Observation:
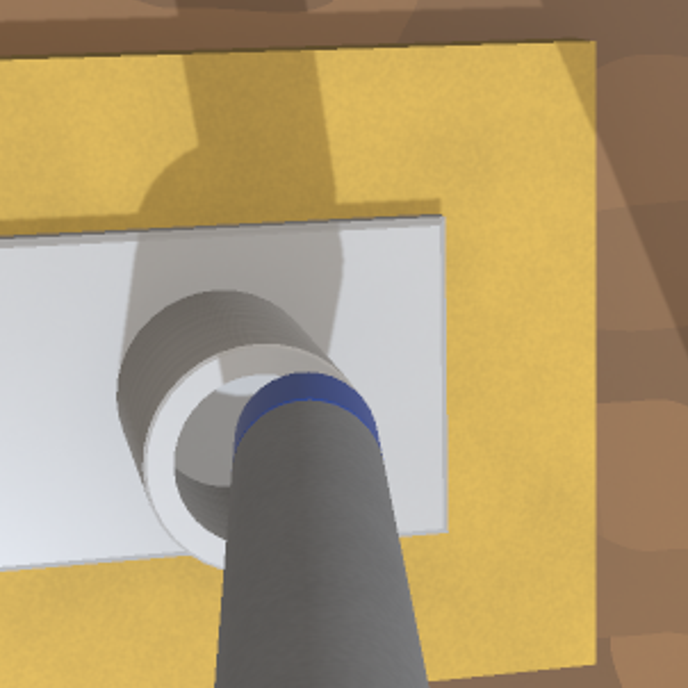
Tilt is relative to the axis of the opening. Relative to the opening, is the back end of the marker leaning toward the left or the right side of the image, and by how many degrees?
Toward the left side, 10 degrees
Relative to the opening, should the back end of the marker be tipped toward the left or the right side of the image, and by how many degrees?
Toward the right side, 10 degrees
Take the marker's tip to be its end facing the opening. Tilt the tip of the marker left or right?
Left
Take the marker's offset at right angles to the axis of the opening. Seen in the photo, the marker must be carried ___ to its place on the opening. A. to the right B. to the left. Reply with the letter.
B
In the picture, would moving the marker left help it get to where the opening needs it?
Yes
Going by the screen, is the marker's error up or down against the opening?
The error is up on the screen.
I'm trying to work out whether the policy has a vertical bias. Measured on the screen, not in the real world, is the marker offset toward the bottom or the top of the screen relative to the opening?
Top
